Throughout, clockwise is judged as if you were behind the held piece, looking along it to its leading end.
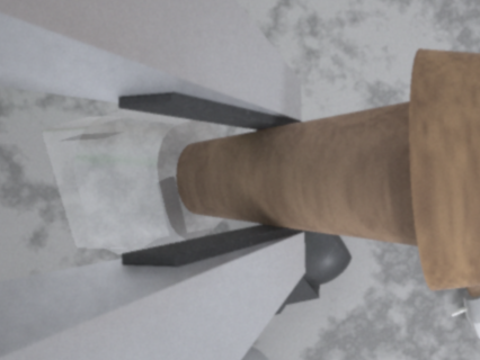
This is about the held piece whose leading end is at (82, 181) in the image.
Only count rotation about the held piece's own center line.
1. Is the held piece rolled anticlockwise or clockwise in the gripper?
Anticlockwise
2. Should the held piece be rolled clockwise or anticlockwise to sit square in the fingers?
Clockwise
